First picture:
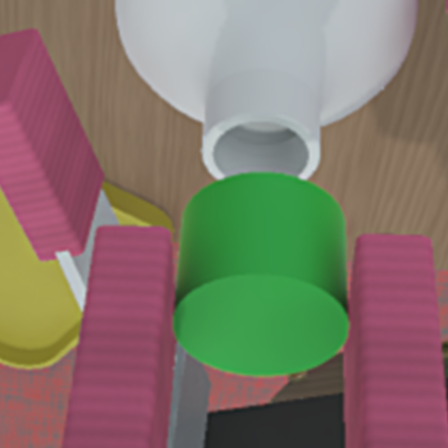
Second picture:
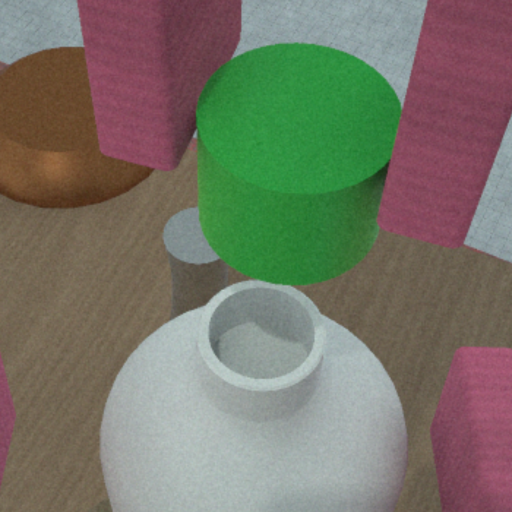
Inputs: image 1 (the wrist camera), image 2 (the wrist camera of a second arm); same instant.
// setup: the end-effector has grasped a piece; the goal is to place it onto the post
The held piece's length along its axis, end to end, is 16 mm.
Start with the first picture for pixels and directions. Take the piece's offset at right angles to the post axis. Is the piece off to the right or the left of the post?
It's off to the right.
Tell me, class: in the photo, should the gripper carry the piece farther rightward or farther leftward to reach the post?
It should carry it farther leftward.
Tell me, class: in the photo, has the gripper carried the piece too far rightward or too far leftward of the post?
It has carried it too far rightward.
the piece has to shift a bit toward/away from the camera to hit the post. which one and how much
away, 6.2 mm
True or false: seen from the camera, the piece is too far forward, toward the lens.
True
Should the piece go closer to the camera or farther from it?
Farther
